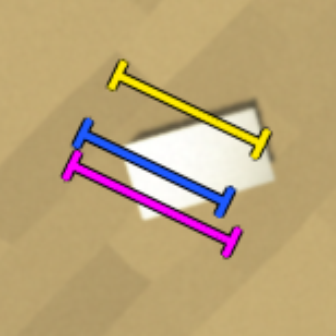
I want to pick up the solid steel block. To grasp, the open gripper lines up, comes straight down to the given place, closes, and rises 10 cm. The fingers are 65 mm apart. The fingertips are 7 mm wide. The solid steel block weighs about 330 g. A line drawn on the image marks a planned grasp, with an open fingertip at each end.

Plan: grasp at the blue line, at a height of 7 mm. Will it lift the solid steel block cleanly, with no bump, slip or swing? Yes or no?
No
